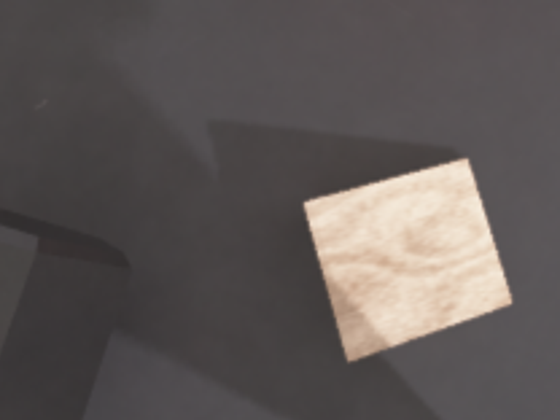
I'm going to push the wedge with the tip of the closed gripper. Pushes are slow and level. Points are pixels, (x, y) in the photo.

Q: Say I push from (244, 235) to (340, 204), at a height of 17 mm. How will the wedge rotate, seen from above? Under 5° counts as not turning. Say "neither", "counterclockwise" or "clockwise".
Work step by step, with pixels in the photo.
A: In the photo, it goes mostly right.
The center of mass is at (389, 260).
The push's line passes above the center of mass.
Pushing right, above the center of mass, turns it clockwise.
Answer: clockwise
